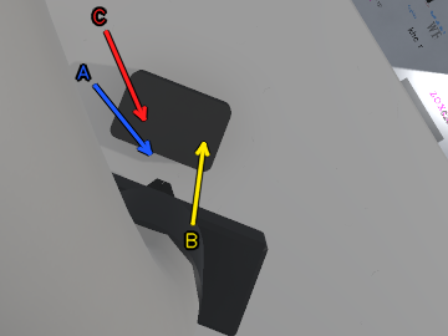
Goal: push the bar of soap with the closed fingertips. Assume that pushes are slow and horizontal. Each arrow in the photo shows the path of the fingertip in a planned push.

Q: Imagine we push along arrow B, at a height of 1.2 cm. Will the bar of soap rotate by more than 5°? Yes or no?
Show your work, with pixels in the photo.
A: The push goes from [192, 223] to [203, 143].
In the photo, it goes mostly up.
The center of mass is at [171, 119].
The push's line passes right of the center of mass.
Pushing up, right of the center of mass, turns it counterclockwise.
Answer: Yes
